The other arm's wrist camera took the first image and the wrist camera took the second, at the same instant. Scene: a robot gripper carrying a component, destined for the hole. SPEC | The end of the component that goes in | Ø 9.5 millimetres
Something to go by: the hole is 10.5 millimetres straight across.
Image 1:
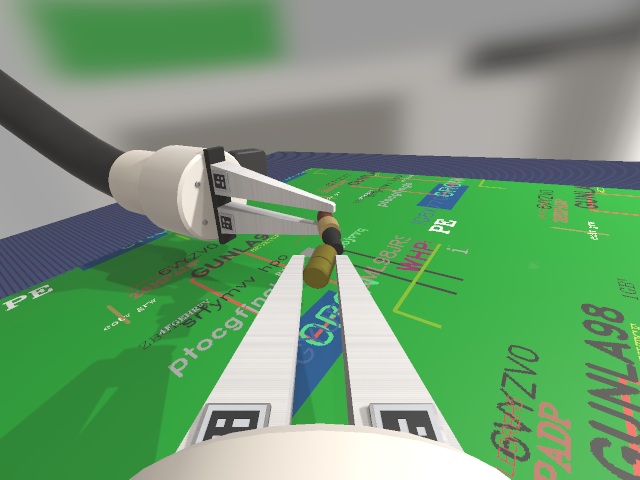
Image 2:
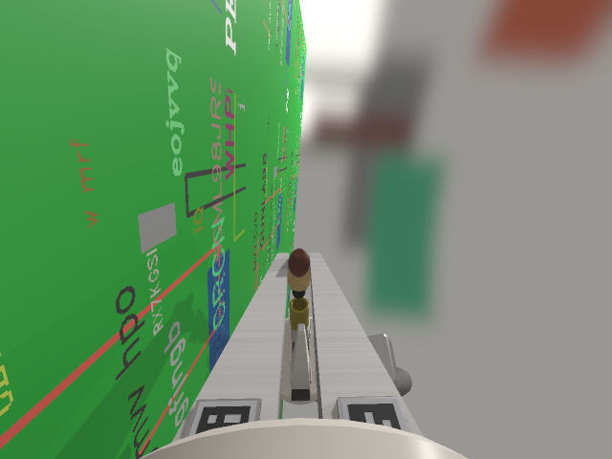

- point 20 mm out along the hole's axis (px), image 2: [299, 285]
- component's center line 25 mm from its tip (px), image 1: [329, 232]
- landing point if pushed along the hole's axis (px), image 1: [333, 256]
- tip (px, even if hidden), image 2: [298, 292]
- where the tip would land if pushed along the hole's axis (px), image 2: [298, 298]
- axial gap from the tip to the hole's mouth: 7.3 mm
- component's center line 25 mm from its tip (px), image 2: [298, 279]
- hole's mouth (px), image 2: [299, 304]
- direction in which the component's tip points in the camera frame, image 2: [-0.02, 0.52, 0.85]
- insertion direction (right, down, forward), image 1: [-0.23, 0.44, -0.87]
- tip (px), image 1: [336, 250]
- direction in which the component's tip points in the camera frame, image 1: [0.12, 0.45, -0.88]
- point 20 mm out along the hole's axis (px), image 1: [332, 239]
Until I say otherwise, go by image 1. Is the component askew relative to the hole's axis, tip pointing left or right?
right
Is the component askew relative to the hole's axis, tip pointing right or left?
right
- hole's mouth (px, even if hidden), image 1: [325, 254]
